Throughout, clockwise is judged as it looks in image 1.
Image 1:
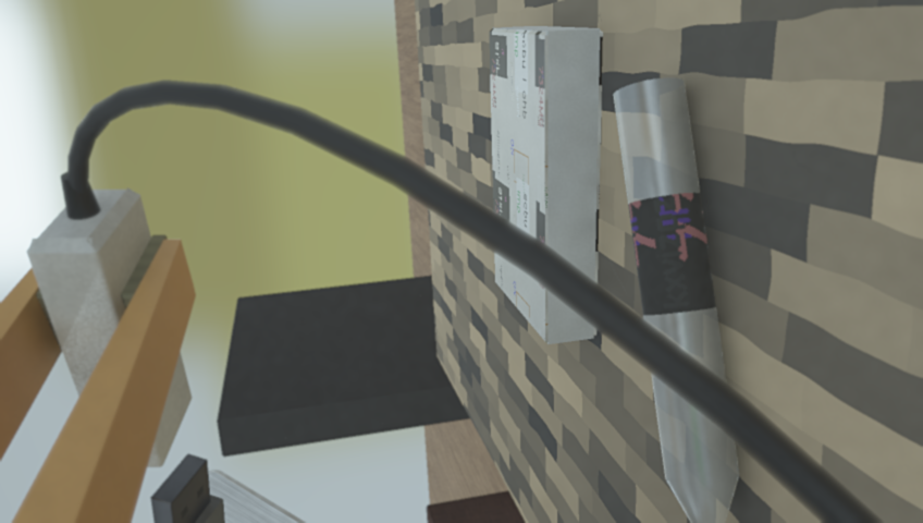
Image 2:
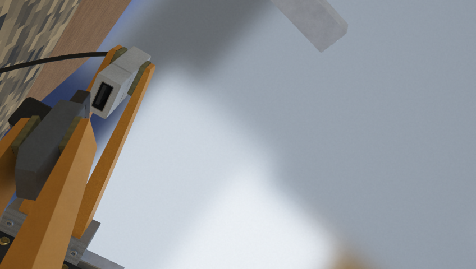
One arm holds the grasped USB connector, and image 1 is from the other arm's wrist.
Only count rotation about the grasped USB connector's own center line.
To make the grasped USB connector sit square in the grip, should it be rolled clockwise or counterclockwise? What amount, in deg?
Clockwise, 13 deg
